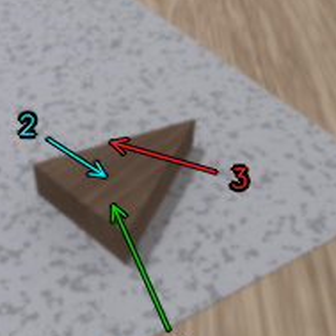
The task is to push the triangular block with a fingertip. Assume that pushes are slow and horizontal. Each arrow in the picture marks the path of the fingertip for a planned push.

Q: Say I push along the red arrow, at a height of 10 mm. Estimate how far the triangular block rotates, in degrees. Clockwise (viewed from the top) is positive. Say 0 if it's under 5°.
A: -61
